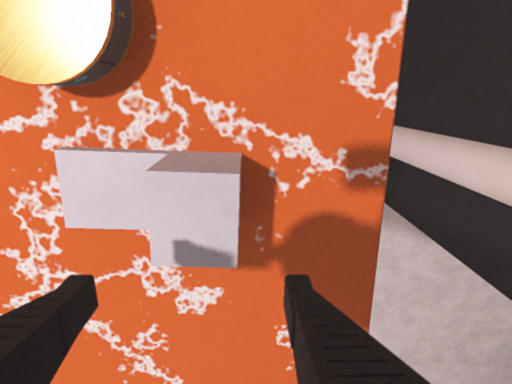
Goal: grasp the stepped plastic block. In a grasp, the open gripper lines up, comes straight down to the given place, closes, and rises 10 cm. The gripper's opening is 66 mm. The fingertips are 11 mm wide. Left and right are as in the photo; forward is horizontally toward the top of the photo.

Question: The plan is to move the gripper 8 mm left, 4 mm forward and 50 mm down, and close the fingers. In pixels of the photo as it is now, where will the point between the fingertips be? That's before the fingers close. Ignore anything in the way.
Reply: (191, 226)

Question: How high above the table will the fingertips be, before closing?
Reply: 67 mm

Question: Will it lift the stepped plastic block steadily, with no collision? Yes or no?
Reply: No

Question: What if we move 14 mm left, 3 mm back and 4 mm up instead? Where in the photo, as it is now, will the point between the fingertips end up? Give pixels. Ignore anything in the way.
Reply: (147, 306)

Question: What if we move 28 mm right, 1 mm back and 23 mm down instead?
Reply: (266, 260)
